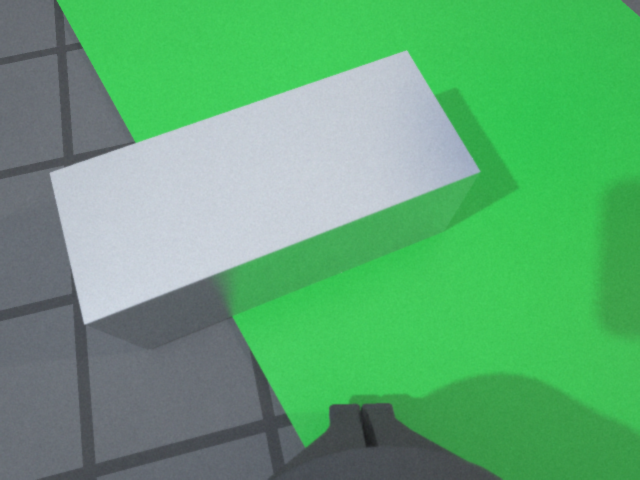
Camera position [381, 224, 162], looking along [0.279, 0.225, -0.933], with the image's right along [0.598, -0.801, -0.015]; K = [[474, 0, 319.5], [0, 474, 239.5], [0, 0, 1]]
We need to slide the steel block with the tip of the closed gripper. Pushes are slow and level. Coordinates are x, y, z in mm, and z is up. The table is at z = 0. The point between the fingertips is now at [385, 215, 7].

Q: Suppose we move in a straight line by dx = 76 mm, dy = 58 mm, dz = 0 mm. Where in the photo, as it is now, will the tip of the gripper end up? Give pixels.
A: [350, 155]

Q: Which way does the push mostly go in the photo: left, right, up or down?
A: up

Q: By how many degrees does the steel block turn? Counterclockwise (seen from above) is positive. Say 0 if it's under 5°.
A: 23

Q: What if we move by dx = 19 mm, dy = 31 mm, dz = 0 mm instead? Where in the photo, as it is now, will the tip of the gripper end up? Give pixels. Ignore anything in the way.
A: [317, 319]
